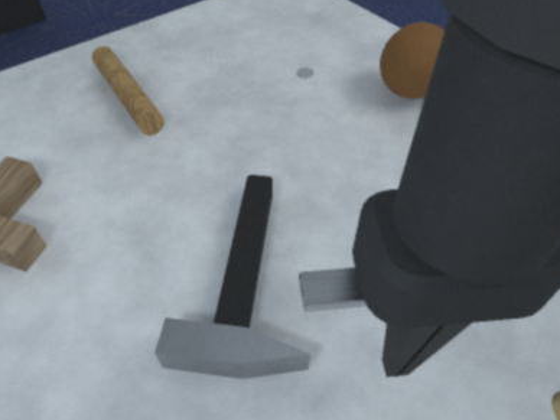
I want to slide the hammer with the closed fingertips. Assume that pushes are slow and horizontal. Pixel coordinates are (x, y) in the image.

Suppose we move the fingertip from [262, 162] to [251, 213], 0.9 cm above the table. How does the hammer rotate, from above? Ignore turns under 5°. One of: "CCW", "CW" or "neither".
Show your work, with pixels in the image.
In the image, it goes mostly down.
The center of mass is at [223, 339].
The push's line passes through the center of mass.
Pushing down, through the center of mass, slides it with almost no turn.
Answer: neither
